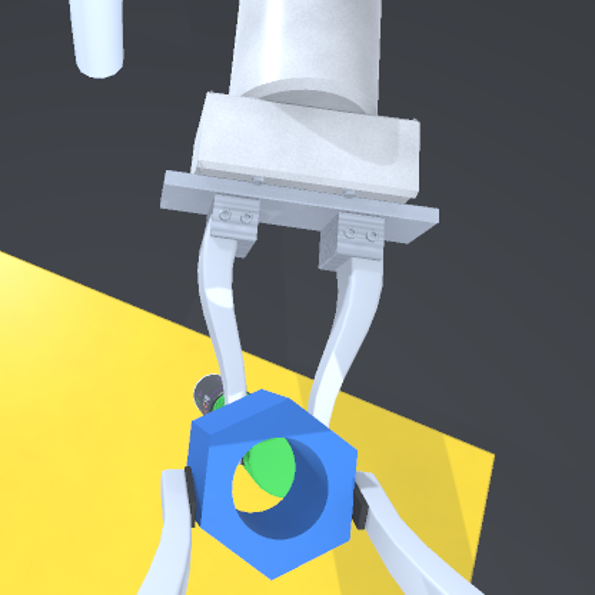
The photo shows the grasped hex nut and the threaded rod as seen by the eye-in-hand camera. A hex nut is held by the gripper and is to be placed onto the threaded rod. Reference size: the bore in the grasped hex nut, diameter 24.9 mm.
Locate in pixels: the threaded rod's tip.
[286, 462]

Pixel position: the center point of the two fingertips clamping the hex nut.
[265, 478]

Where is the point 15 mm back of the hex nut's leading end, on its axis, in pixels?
[272, 482]

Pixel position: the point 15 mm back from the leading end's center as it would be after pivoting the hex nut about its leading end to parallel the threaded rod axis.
[264, 482]

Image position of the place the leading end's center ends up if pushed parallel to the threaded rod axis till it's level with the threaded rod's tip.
[238, 449]

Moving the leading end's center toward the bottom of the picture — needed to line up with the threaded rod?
Yes

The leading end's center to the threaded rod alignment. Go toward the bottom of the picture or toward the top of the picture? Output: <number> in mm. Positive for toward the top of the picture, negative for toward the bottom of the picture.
-3.9

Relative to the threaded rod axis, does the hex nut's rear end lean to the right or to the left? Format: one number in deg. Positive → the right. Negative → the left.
8

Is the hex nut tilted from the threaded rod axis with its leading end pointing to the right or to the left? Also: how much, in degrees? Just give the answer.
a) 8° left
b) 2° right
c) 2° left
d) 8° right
a

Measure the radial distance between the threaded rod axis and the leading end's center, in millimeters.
15.6
